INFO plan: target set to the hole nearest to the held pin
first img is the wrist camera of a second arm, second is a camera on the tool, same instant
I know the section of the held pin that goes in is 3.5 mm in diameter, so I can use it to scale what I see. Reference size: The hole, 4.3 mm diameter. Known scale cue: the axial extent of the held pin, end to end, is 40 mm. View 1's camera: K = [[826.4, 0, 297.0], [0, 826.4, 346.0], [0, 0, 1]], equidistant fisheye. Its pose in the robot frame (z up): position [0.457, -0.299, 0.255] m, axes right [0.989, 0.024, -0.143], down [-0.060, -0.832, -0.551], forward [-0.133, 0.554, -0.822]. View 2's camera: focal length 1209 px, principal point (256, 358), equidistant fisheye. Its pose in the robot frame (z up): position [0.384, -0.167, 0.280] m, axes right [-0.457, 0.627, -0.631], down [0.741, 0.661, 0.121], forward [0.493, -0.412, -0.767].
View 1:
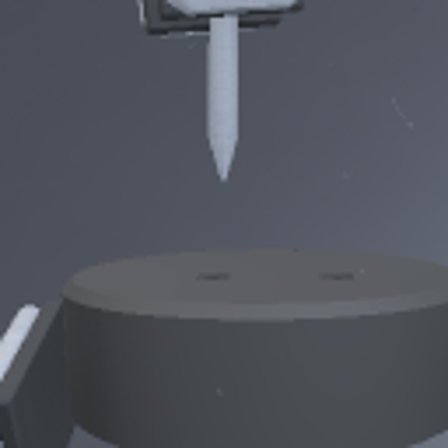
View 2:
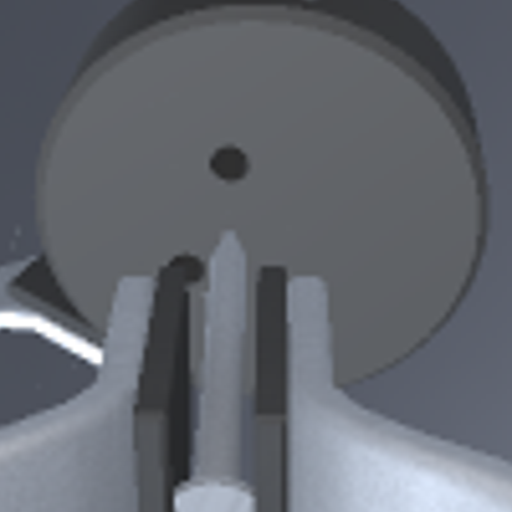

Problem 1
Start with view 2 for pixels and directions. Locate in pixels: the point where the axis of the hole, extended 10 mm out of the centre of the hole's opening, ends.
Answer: (221, 210)
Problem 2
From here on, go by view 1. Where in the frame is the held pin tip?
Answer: (223, 181)
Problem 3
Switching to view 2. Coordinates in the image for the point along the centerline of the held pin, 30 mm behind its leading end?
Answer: (219, 429)
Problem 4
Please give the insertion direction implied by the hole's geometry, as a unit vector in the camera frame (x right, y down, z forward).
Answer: [0.07, -0.61, 0.79]
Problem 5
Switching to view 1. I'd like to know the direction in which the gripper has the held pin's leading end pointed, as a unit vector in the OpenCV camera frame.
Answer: [0.00, 0.99, 0.17]
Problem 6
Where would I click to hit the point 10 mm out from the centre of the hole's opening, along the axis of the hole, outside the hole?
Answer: (212, 194)
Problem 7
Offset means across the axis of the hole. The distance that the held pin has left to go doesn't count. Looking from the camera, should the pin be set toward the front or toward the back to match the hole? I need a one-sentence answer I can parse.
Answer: It should be set toward the front.
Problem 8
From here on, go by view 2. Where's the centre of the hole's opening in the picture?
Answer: (230, 164)
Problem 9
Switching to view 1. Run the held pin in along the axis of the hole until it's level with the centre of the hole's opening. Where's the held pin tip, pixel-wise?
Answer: (224, 274)
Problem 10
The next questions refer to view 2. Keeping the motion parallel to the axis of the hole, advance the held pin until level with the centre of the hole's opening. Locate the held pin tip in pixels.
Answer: (239, 177)
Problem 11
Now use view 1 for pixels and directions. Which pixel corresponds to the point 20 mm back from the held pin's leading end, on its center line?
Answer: (223, 20)
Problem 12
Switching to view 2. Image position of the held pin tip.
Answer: (230, 232)
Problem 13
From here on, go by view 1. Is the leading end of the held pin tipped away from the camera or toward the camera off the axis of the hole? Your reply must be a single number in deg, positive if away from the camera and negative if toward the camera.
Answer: -3
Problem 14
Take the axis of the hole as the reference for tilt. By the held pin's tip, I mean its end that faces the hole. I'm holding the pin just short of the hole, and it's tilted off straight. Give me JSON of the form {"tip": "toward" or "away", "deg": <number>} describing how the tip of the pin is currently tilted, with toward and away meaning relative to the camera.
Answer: {"tip": "toward", "deg": 3}
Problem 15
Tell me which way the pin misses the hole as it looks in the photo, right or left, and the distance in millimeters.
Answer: Right, 1.3 millimeters
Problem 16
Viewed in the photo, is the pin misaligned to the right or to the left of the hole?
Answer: Right
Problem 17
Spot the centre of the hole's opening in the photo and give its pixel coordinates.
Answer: (213, 276)
